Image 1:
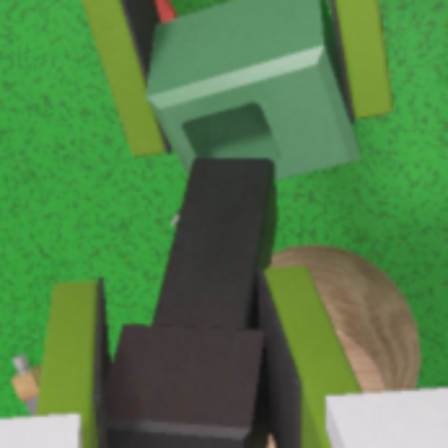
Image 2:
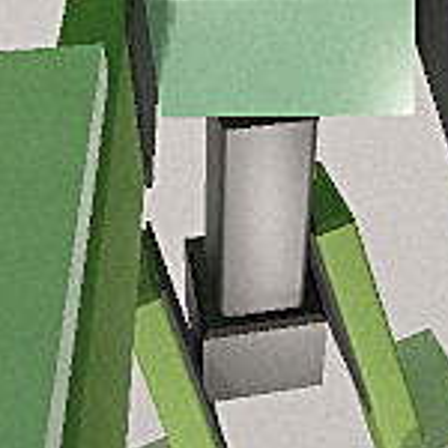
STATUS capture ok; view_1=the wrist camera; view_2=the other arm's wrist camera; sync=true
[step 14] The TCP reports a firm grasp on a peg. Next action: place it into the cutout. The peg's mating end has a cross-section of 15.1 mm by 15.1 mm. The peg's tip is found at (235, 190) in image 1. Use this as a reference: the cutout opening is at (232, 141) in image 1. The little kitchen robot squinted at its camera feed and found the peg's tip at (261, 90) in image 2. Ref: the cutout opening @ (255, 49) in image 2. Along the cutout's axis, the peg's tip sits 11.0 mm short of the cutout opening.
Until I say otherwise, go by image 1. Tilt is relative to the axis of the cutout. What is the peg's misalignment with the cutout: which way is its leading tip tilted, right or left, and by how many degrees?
Right, 7 degrees

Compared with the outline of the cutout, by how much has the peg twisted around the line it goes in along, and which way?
Clockwise, 14°.

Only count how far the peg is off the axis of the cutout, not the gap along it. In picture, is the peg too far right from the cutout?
Yes

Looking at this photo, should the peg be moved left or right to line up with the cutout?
It should be moved left.

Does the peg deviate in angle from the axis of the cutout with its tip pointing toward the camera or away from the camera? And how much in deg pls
Away, 4°

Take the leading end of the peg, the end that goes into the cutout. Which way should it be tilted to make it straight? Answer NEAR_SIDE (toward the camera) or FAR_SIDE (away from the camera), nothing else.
NEAR_SIDE

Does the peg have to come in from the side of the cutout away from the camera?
Yes

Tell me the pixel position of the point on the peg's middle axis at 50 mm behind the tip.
(192, 408)

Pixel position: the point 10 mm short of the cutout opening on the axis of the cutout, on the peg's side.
(231, 178)

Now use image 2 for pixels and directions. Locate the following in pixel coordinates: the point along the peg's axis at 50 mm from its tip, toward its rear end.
(252, 304)

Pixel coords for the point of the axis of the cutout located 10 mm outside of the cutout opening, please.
(259, 96)

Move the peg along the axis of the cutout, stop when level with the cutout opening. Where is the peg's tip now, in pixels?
(256, 39)

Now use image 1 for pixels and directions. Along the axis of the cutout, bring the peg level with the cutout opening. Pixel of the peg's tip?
(235, 149)
